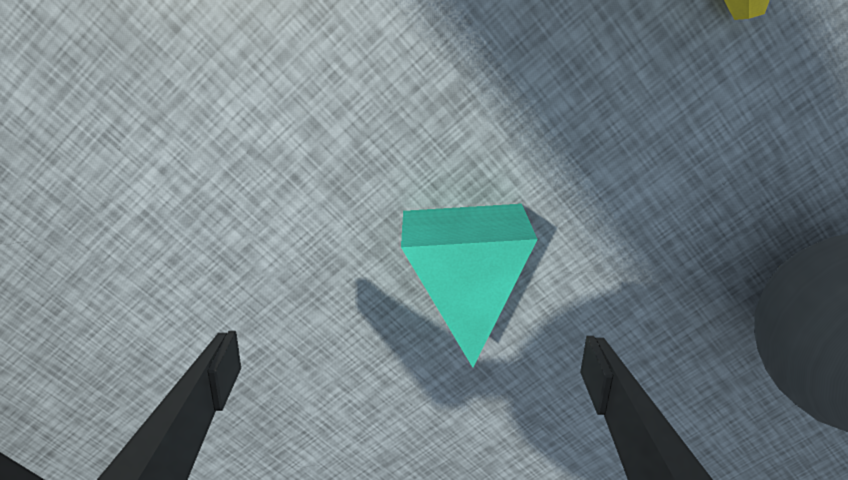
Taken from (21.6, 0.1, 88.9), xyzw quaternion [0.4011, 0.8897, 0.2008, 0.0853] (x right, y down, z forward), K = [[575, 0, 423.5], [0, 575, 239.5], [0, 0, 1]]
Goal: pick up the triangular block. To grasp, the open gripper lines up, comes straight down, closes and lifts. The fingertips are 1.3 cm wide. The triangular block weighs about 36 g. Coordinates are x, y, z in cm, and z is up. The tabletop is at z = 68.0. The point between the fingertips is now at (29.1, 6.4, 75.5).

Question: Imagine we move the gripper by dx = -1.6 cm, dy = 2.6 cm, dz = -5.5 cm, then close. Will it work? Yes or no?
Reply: Yes

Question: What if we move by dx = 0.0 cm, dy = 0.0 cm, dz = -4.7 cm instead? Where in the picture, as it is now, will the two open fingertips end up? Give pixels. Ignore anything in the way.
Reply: (276, 270) and (548, 274)

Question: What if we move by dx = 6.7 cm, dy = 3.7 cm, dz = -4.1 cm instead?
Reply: (251, 443) and (493, 446)
